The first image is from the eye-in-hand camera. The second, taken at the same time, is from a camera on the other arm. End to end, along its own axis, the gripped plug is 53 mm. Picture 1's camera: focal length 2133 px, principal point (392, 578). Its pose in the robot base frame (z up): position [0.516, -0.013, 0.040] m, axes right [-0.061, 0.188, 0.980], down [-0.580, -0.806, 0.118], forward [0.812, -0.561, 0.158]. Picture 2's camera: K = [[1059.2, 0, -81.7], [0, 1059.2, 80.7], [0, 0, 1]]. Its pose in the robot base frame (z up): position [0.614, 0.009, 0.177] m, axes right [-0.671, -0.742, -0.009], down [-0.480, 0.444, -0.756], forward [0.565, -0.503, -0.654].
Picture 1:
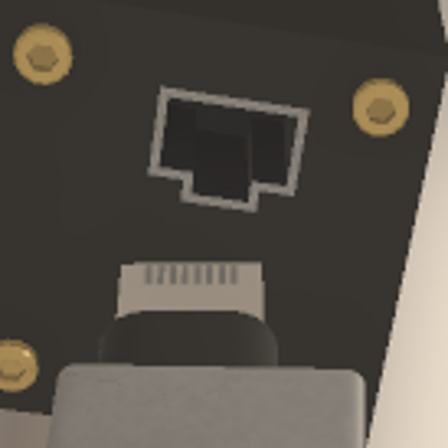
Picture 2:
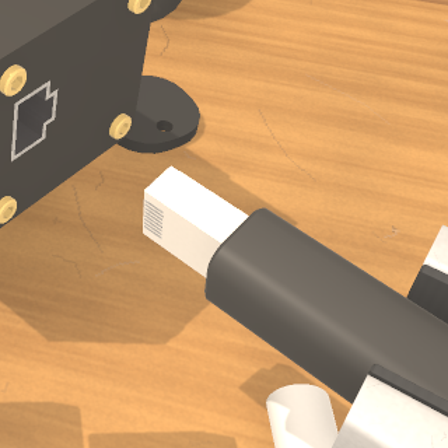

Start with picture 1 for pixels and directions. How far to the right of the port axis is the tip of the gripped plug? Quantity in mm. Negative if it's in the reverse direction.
-3
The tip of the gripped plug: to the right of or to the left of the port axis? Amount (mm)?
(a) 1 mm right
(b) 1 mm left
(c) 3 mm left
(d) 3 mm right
c
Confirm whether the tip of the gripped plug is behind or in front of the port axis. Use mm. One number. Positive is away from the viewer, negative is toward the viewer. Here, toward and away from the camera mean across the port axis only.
3
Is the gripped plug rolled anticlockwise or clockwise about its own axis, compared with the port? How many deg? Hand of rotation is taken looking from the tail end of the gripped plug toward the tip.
9° anticlockwise
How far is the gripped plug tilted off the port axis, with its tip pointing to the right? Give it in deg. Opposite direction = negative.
0
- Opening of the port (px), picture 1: (228, 142)
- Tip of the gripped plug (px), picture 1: (192, 297)
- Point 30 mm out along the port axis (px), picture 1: (227, 295)
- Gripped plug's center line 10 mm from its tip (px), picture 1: (191, 357)
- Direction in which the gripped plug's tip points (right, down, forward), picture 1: [-0.06, -0.58, 0.81]
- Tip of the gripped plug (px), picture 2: (155, 199)
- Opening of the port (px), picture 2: (30, 121)
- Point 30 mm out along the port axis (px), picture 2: (170, 217)
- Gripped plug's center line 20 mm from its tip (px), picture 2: (260, 270)
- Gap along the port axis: 25 mm
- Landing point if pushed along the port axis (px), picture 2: (43, 122)
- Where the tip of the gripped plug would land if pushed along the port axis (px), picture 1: (196, 172)
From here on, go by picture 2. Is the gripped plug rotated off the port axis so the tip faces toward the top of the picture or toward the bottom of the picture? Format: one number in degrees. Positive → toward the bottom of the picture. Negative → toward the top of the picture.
0
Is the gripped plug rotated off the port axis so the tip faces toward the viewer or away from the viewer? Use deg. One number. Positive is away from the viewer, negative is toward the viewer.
0
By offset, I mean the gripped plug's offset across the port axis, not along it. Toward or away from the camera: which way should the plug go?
Toward the camera
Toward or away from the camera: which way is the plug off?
Away from the camera
